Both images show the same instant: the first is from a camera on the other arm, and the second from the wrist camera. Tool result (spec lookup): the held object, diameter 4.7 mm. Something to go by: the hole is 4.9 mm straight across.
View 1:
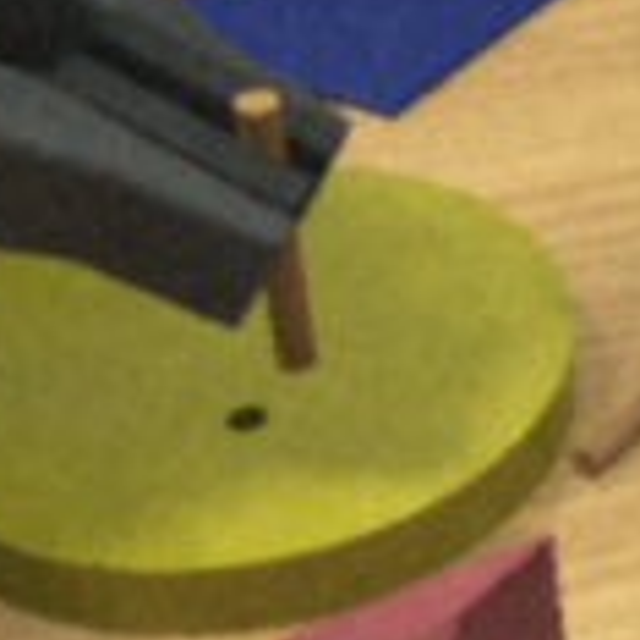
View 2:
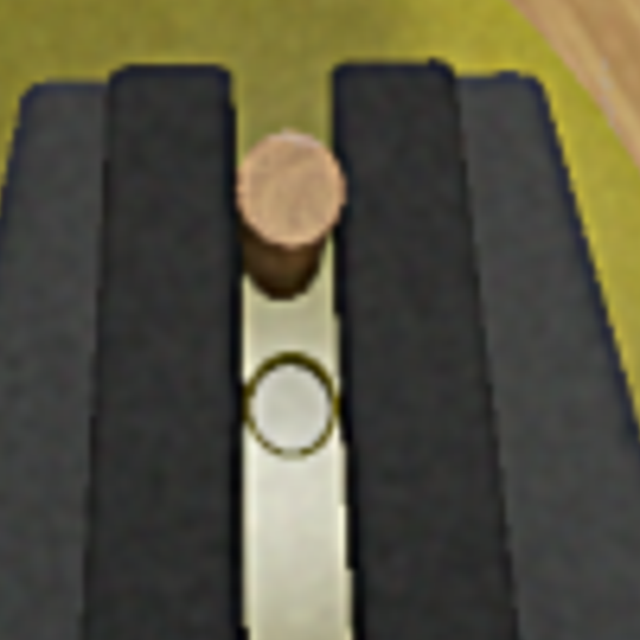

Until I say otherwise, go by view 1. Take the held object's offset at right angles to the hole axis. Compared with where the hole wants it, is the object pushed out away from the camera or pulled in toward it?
Pulled in
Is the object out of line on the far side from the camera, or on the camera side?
On the camera side, 3 mm.
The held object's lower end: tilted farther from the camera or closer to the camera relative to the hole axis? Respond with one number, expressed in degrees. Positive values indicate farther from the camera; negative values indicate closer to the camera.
1
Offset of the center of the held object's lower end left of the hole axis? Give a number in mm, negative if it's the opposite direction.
-7
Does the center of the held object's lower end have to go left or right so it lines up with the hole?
Left
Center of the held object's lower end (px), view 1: [297, 360]
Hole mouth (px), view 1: [245, 416]
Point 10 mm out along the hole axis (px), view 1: [233, 349]
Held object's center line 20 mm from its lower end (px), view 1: [274, 217]
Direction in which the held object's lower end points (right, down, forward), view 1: [-0.02, 0.83, 0.56]
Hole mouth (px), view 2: [291, 404]
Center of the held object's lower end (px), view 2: [281, 257]
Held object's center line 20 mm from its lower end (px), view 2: [285, 222]
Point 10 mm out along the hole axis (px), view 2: [292, 399]
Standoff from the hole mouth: 9 mm
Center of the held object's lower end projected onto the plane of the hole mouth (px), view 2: [280, 270]
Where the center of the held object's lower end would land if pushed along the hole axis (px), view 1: [306, 420]
